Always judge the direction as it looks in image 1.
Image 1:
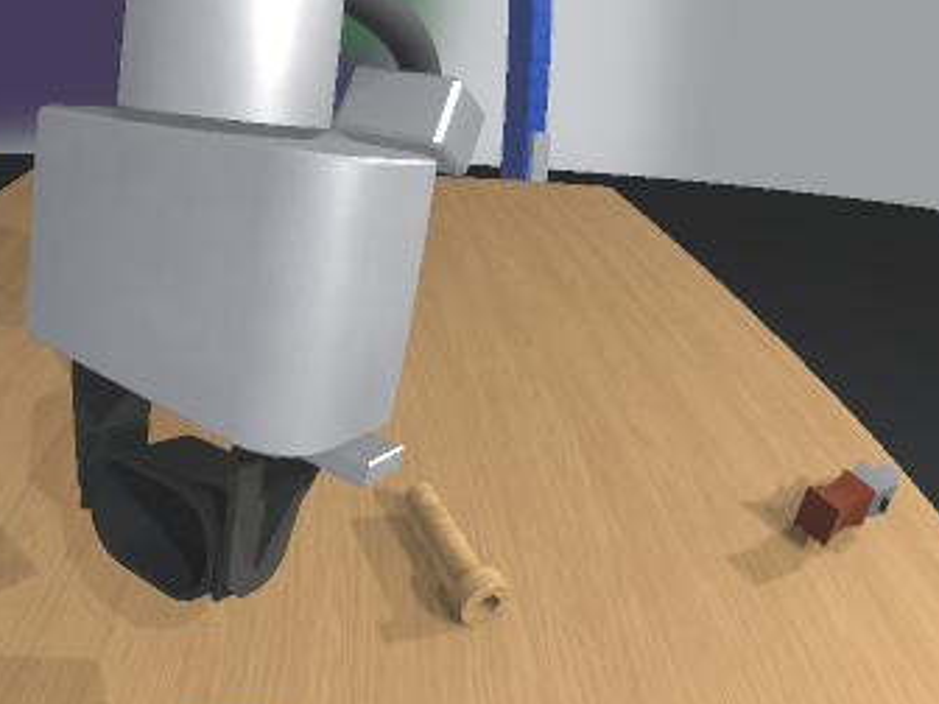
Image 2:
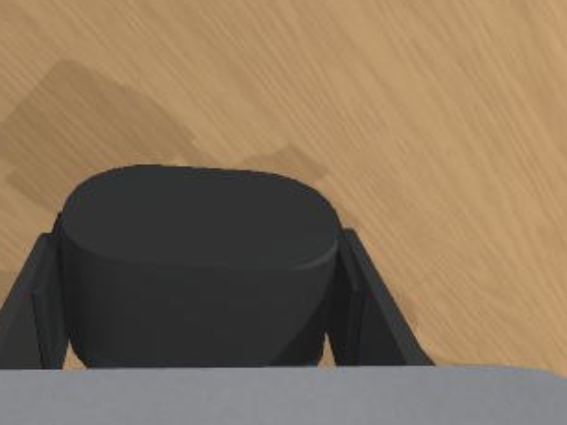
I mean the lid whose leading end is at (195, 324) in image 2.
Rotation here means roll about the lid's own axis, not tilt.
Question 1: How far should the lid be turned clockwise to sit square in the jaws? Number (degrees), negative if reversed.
5
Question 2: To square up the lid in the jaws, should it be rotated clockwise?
yes
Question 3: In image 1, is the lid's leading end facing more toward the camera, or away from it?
toward
